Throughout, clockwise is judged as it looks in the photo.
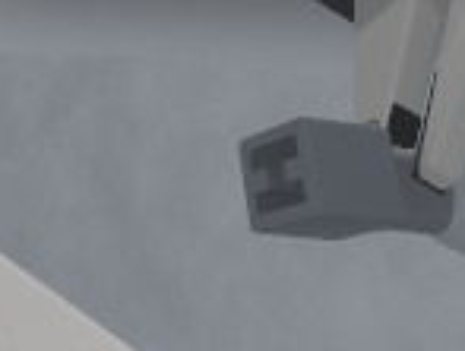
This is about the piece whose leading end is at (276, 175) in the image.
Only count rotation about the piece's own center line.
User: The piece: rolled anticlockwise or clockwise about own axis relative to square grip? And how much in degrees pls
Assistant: 18° clockwise
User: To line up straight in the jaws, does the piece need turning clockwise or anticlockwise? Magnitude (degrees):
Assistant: 18° anticlockwise
